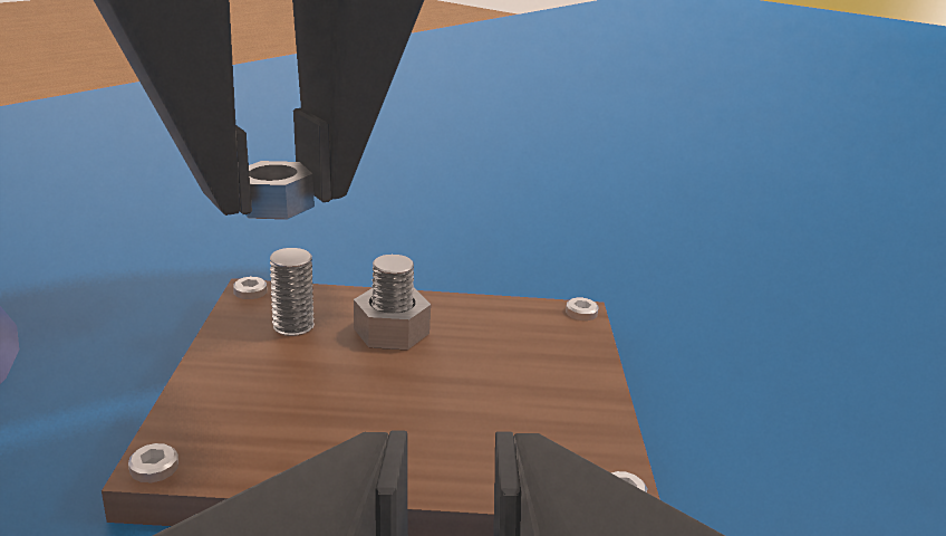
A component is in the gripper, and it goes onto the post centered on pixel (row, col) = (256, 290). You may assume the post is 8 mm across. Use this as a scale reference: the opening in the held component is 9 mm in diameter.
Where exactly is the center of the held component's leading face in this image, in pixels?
(275, 206)
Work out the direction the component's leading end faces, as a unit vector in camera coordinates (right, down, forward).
[-0.03, 0.90, 0.44]
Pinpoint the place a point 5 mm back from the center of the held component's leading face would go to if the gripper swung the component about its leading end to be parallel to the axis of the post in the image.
(274, 181)
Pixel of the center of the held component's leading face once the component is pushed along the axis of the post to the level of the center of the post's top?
(277, 240)
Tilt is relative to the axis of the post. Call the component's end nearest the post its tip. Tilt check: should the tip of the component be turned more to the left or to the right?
left
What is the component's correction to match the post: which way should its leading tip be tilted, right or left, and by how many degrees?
Left, 2 degrees
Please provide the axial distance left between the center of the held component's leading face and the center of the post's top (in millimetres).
7.1
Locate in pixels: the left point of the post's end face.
(269, 256)
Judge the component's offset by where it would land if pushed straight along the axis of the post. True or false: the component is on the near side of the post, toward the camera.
False
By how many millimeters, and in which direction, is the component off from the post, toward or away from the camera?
7.1 mm away from the camera
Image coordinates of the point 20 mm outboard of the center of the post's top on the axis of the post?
(287, 153)
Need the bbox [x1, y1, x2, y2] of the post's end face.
[269, 247, 311, 265]
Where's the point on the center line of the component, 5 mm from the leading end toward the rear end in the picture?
(273, 181)
